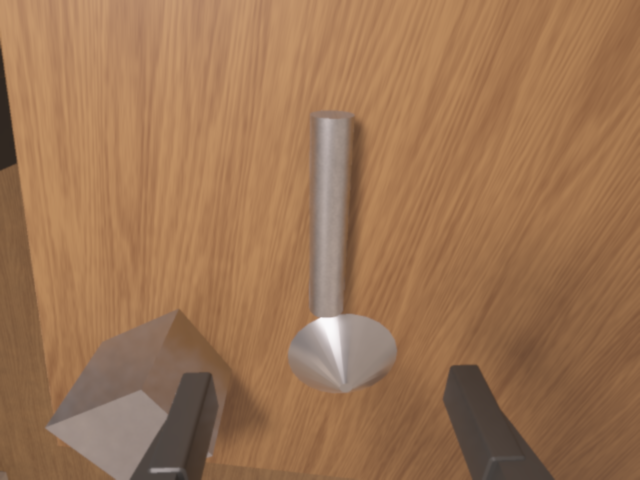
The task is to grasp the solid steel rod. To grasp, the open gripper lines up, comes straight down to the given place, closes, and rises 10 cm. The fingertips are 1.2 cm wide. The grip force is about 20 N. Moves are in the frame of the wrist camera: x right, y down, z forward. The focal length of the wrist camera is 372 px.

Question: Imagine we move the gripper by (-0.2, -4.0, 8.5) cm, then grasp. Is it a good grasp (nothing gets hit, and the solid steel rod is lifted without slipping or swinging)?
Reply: No
